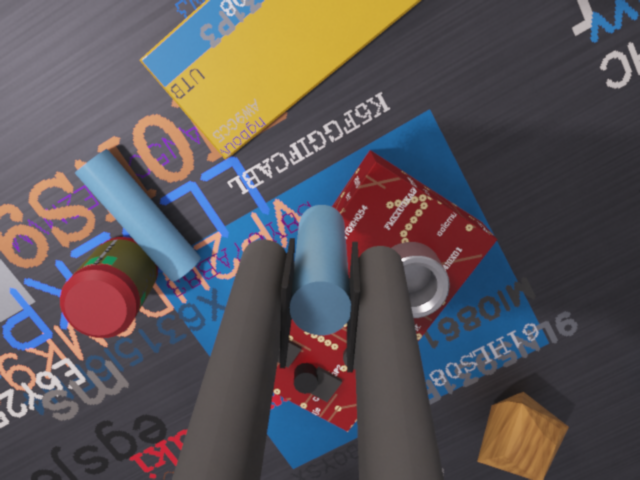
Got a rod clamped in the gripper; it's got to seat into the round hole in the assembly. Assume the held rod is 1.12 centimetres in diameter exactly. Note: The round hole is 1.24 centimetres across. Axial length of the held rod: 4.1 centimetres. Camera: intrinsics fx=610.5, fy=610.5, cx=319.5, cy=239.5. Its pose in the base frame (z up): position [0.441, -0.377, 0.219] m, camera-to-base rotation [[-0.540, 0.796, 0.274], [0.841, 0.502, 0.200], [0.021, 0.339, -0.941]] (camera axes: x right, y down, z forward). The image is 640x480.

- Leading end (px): (321, 226)
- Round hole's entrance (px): (415, 288)
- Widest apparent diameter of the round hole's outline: 46 px
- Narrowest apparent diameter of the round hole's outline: 41 px
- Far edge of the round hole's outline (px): (420, 308)
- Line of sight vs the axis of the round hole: 26°
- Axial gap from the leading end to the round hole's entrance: 0.8 cm
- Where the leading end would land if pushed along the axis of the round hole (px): (321, 216)
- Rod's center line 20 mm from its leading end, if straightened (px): (324, 256)

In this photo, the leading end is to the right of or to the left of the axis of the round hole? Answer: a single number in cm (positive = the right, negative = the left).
-1.9

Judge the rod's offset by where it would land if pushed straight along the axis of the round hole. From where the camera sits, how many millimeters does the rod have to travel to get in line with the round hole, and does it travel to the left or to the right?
19 mm, to the right

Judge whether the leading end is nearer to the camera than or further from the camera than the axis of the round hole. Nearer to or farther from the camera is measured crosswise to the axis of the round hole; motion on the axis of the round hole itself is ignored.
Nearer

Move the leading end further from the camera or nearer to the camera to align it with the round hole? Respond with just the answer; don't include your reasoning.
Further

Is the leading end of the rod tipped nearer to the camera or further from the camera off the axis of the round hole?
Nearer

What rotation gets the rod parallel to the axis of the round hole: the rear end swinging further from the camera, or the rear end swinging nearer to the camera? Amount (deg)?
2° nearer

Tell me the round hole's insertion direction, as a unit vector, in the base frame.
[0.00, 0.00, -1.00]

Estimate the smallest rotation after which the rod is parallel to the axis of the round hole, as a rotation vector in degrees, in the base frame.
[0, -3, 0]

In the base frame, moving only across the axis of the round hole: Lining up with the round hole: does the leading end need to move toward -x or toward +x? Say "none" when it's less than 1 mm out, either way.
+x

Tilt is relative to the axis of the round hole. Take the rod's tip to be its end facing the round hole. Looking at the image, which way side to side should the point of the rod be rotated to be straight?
Left

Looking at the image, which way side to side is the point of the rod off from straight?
Right
